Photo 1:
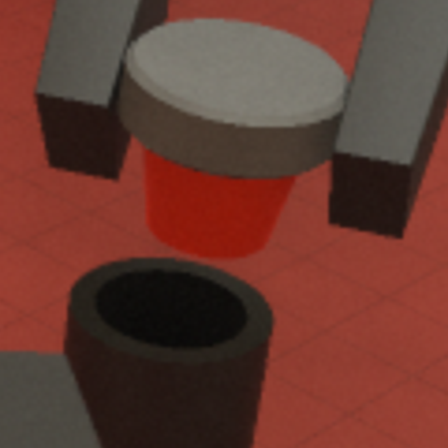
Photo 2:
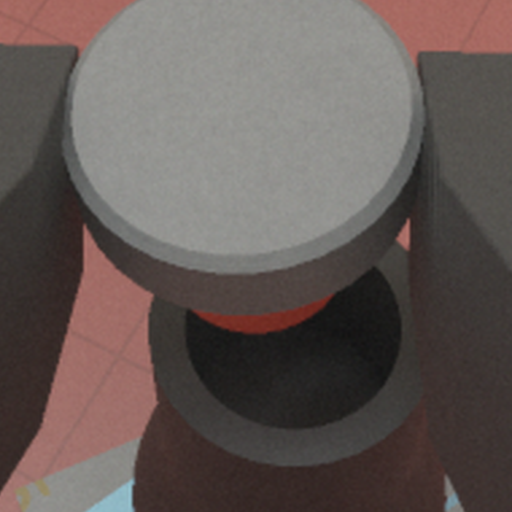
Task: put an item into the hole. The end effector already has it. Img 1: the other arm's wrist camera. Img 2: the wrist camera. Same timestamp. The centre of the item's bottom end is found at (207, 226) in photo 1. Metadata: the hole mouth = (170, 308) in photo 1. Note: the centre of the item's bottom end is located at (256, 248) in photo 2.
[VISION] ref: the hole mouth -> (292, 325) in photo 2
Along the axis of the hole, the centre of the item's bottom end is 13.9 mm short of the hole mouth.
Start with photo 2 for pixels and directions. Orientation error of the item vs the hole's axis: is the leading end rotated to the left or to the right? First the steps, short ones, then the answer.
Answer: Leading end at (256, 248)
20 mm back along its center line: (243, 128)
If it were straight, that would be at (255, 131)
The difference has a component of 11.9 px to the left
At about 12.64 px/mm, that's 11.9 / 12.64 = 0.9 mm
Its tail end leans asin(0.9 / 20) = 3° that way, so its leading end points to the right
Final answer: Right
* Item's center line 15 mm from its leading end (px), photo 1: (227, 125)
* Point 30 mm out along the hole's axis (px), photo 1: (199, 107)
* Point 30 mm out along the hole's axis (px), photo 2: (296, 167)
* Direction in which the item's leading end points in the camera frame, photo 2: [0.07, 0.58, 0.81]
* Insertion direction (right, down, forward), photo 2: [0.02, 0.56, 0.83]
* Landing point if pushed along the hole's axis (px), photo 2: (257, 316)
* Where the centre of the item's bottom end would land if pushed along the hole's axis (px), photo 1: (193, 316)
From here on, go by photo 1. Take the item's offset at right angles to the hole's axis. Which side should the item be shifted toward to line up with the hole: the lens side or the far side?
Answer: the far side
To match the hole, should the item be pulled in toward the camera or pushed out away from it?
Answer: Pushed out
